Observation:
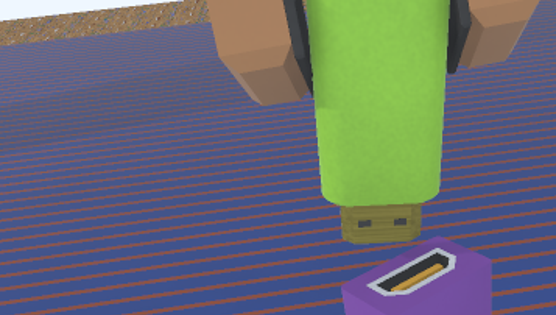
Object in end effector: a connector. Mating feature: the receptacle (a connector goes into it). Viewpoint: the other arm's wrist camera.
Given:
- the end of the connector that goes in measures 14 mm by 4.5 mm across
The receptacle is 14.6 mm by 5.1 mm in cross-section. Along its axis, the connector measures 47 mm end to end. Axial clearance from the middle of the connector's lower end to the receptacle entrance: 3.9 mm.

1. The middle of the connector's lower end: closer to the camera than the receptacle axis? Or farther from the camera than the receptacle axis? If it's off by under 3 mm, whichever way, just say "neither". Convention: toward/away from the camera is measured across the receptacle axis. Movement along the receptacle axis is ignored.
farther
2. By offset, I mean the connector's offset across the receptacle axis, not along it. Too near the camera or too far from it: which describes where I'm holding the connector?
Too far from it.
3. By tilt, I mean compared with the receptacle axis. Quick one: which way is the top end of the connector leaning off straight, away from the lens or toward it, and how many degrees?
Toward the lens, 6°
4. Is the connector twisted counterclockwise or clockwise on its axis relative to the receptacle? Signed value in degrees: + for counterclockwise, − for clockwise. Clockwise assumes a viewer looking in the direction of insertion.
-35
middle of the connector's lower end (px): (381, 236)
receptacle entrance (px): (417, 273)
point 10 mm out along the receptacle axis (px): (412, 221)
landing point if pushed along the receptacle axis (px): (383, 255)
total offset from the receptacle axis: 9.2 mm
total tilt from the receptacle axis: 8°
